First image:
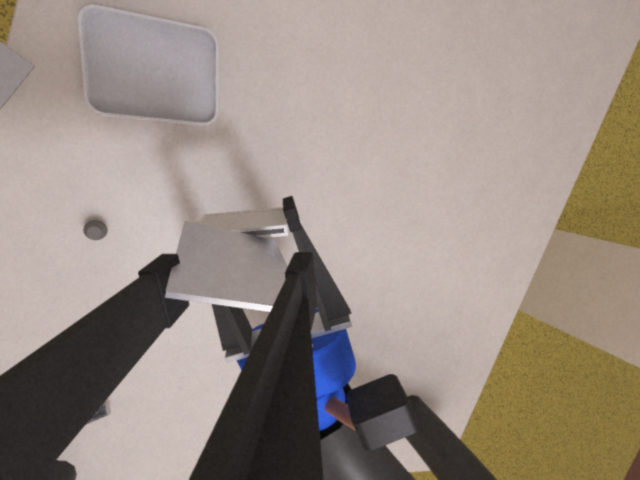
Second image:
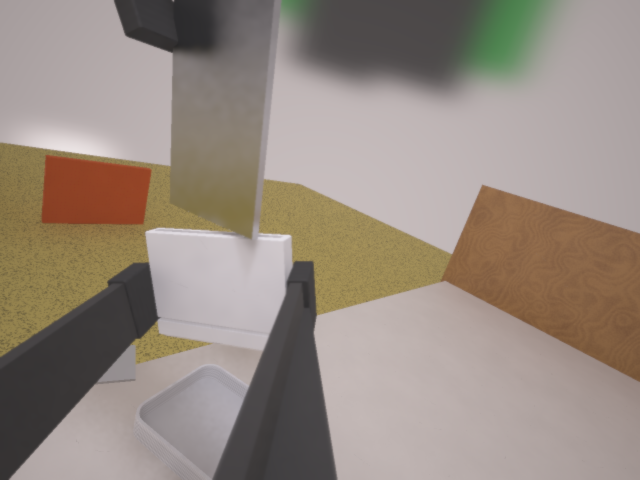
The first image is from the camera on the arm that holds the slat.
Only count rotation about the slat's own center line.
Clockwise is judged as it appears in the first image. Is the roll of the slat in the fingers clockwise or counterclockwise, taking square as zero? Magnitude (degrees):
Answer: Clockwise, 22°
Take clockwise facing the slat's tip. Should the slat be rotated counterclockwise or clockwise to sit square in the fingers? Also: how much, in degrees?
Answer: Clockwise, 22°
